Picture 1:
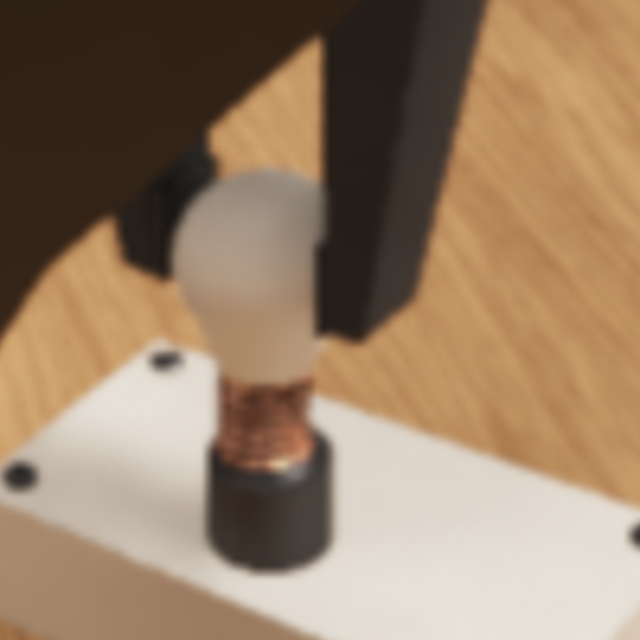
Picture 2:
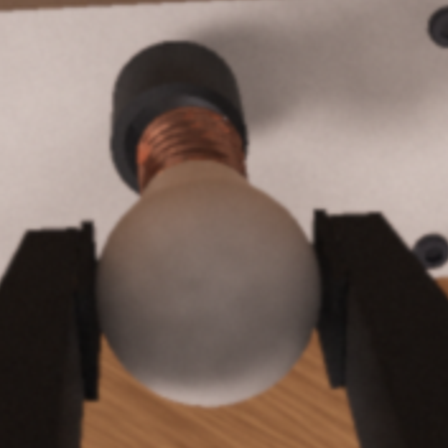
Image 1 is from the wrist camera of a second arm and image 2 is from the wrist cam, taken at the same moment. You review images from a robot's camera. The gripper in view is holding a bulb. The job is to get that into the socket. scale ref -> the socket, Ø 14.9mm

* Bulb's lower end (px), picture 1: (262, 446)
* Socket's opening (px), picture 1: (269, 452)
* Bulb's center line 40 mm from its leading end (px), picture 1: (266, 188)
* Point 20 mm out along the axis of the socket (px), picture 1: (268, 334)
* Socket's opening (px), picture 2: (179, 146)
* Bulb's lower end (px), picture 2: (189, 148)
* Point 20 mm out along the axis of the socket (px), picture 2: (185, 224)
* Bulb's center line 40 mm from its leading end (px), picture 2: (216, 355)
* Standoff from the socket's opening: 0.6 mm
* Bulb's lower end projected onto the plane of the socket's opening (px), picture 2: (189, 146)
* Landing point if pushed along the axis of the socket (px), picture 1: (262, 449)

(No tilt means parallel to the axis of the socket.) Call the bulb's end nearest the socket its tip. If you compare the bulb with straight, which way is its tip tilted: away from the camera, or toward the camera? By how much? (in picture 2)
Toward the camera, 4 degrees

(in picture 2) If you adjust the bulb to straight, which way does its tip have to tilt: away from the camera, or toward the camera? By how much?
Away from the camera, 4 degrees

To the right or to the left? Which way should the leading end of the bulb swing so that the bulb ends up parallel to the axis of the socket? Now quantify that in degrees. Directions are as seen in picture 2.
Right, 1°

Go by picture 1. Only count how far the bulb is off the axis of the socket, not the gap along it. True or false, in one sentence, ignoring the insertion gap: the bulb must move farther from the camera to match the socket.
False, it must not move farther from the camera.

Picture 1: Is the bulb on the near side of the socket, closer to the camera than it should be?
No
